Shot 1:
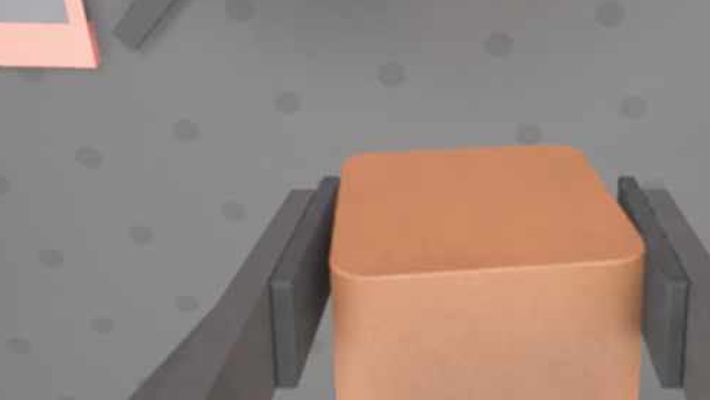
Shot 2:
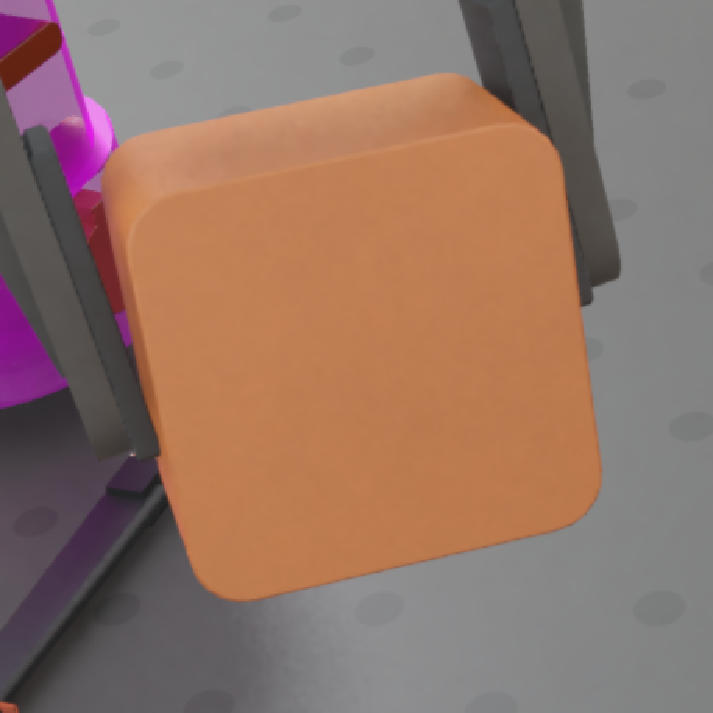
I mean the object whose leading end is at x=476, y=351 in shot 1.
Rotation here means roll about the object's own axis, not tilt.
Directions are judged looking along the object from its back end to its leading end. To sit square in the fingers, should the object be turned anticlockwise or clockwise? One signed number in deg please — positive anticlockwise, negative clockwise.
-7
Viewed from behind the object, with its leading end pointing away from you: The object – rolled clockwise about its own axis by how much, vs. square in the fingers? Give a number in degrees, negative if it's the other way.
-7
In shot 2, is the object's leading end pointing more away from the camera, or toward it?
toward
